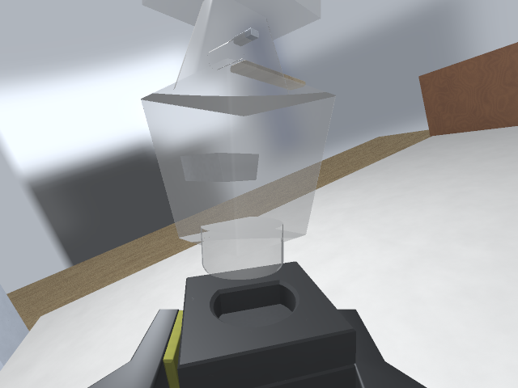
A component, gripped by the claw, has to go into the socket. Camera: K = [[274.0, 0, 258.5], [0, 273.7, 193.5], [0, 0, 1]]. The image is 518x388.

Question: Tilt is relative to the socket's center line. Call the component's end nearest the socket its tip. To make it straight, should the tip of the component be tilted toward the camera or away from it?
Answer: The tip should be tilted 5° away from the camera.
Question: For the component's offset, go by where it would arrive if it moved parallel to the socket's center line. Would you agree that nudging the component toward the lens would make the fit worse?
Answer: Yes
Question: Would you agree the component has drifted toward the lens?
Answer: Yes
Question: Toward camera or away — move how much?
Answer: 1 mm away from the camera.
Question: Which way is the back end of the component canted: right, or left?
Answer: It's canted right.
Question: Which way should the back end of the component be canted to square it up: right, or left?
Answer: It should be canted left.
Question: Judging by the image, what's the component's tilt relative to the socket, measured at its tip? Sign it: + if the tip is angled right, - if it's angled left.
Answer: -2°
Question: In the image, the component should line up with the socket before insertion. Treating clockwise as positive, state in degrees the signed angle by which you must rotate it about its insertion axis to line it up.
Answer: +33°
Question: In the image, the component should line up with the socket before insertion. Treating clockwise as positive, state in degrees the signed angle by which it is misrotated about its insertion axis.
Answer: -33°
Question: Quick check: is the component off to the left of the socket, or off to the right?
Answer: It's off to the left.
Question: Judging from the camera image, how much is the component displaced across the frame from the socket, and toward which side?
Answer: 2 mm toward the left
